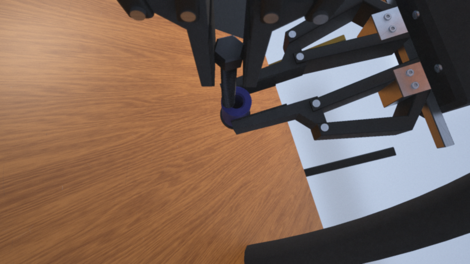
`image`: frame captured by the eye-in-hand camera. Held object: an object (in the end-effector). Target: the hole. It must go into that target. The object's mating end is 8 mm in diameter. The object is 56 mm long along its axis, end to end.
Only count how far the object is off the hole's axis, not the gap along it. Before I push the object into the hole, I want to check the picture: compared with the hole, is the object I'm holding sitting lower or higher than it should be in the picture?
lower

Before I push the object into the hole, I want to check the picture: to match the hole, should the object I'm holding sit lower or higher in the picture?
higher

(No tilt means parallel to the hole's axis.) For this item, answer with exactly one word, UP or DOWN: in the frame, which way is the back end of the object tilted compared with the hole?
UP

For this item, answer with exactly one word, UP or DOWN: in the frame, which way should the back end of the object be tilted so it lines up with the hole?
DOWN

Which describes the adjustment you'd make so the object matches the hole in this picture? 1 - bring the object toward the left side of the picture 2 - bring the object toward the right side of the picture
2
